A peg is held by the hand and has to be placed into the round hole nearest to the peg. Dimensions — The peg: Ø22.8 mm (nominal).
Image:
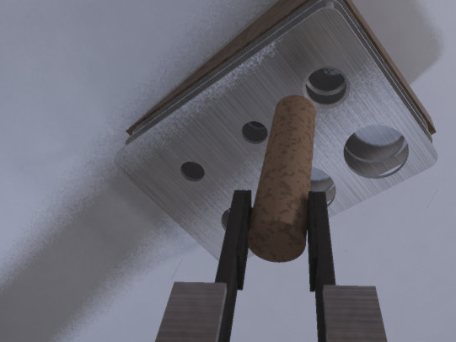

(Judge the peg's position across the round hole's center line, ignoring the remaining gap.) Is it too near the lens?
No

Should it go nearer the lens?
Yes

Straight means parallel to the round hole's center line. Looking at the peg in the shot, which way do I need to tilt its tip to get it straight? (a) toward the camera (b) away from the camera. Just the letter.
b

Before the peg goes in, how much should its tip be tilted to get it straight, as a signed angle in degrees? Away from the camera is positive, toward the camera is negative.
+2.5°

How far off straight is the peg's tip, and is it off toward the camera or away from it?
2.5°, toward the camera

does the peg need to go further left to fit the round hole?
no

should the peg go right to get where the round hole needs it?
yes
